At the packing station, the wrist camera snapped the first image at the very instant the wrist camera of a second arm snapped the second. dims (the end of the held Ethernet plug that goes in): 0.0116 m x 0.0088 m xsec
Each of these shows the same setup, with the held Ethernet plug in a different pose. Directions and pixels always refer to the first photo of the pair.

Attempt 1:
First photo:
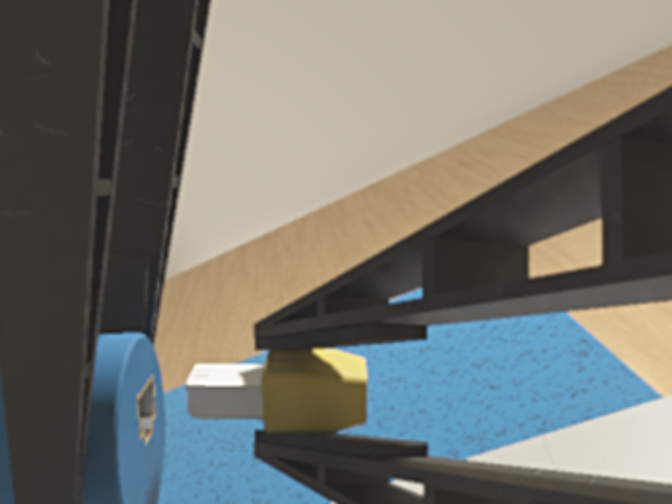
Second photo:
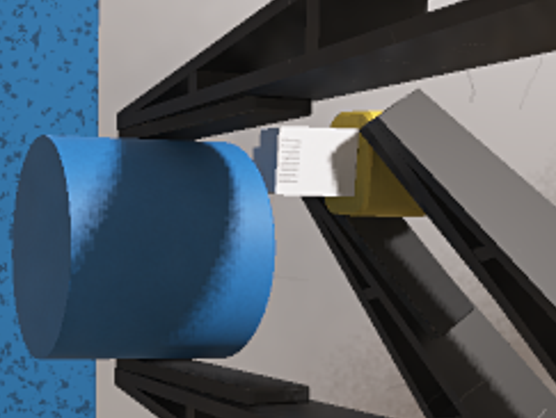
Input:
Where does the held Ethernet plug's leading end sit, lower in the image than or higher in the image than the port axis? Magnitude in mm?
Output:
higher, 4 mm
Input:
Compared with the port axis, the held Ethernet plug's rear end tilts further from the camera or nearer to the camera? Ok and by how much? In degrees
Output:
0°
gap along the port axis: 6 mm

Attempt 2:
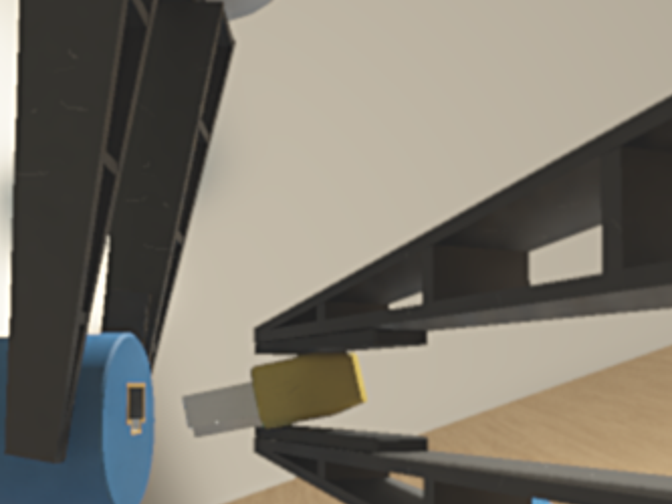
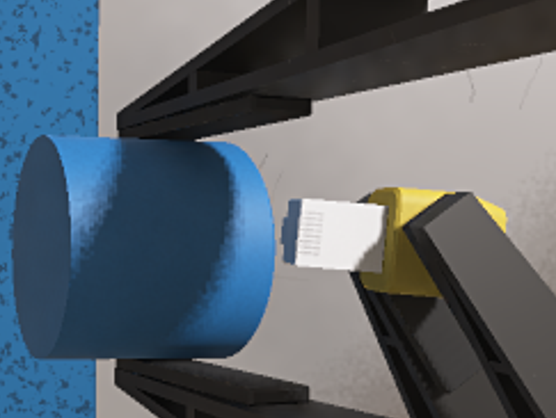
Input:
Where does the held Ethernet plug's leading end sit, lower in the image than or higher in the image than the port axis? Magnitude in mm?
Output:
lower, 2 mm
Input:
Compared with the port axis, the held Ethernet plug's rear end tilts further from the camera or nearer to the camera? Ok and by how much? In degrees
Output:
nearer, 4°
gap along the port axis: 12 mm
